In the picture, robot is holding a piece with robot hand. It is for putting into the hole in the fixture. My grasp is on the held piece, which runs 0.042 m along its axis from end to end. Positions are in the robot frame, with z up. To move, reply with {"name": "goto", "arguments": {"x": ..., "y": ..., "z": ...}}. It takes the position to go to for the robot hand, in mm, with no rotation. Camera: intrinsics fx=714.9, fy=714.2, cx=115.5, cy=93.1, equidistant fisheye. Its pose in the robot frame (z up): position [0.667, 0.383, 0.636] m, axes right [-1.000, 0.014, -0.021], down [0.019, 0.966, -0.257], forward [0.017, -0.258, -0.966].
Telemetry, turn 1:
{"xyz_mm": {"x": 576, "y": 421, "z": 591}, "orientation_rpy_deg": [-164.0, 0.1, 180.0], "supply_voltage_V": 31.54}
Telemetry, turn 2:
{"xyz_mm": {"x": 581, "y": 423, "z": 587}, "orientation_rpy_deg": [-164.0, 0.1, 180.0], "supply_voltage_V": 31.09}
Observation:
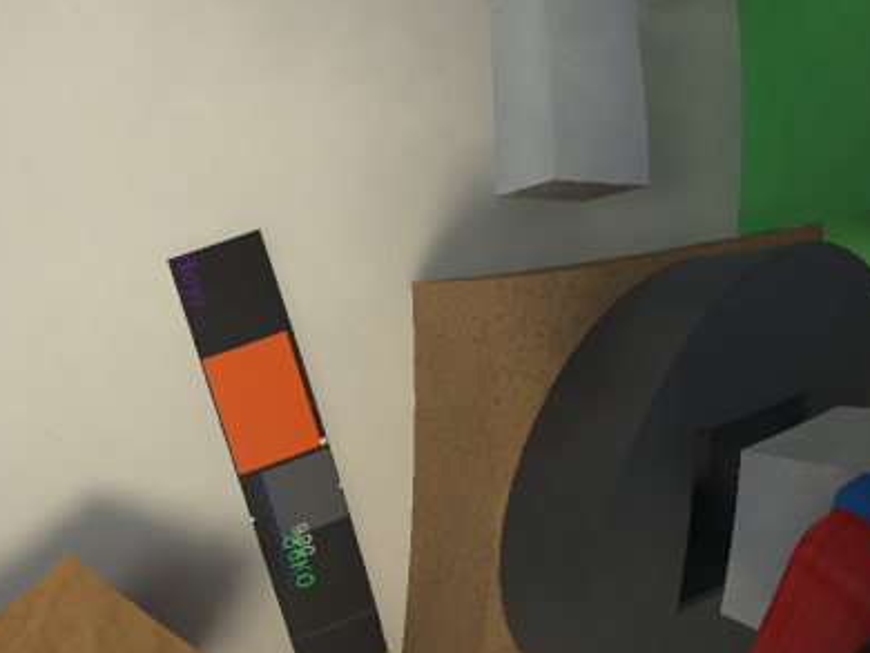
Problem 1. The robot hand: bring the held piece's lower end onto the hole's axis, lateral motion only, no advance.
{"name": "goto", "arguments": {"x": 581, "y": 423, "z": 587}}

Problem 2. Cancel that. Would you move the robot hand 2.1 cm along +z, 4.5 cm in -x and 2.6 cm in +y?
{"name": "goto", "arguments": {"x": 536, "y": 449, "z": 608}}
